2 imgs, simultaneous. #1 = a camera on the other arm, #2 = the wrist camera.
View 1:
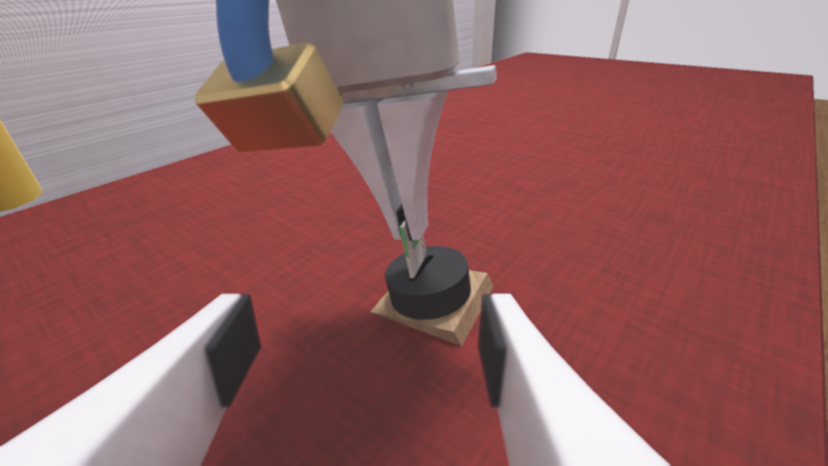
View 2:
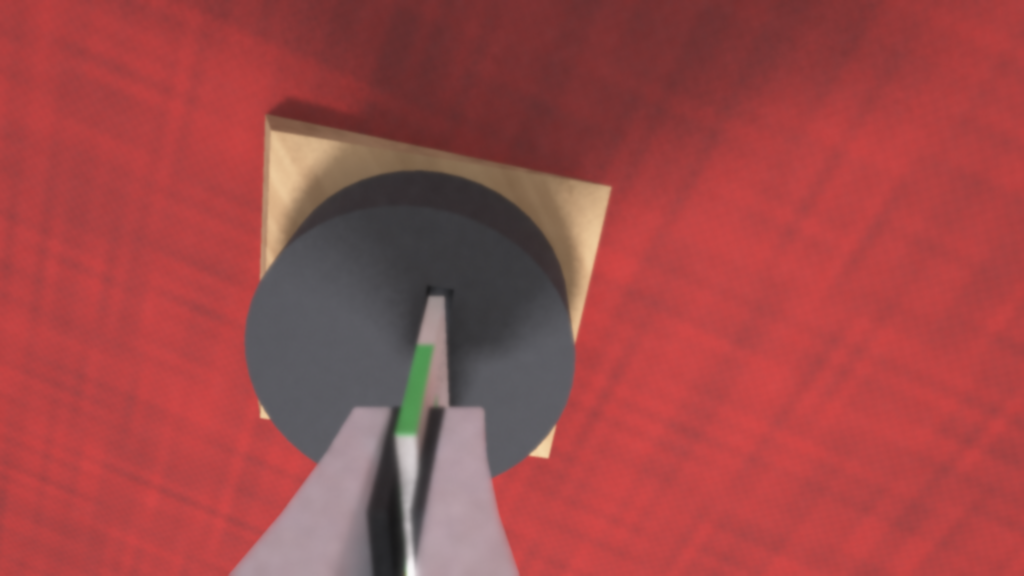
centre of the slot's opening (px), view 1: (421, 267)
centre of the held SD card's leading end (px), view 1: (418, 265)
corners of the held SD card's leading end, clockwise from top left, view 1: (423, 254), (426, 254), (413, 278), (410, 277)
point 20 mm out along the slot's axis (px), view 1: (415, 237)
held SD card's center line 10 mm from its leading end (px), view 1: (415, 250)
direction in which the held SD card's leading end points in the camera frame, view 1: [0.17, 0.86, 0.47]
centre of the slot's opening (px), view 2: (429, 366)
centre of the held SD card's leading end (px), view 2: (440, 370)
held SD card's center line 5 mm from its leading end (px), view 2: (436, 389)
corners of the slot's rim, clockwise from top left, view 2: (427, 285), (454, 289), (431, 439), (406, 435)
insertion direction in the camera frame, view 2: [0.00, -0.42, 0.91]
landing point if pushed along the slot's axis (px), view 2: (440, 366)
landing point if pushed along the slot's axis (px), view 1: (419, 267)
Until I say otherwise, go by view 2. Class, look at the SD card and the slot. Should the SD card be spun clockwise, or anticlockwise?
clockwise
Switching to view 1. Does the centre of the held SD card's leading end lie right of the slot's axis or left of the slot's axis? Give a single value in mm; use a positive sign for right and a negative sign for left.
-1
